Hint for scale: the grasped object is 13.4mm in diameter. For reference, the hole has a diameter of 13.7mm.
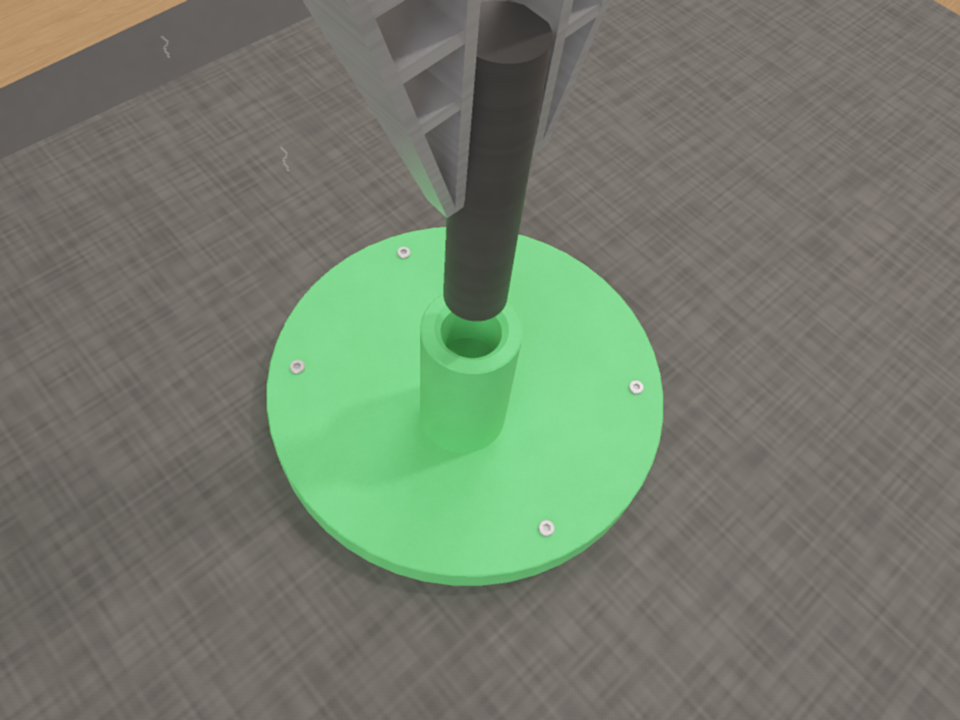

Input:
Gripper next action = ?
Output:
It's lined up and straight, so push it straight in.
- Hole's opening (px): (471, 328)
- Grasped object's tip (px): (475, 294)
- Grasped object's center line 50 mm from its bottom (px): (496, 100)
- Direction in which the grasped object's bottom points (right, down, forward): [-0.07, 0.51, 0.86]
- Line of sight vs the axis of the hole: 33°
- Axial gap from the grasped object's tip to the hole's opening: 0.0129 m
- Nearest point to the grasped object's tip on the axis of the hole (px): (475, 294)
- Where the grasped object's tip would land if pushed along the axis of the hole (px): (471, 328)
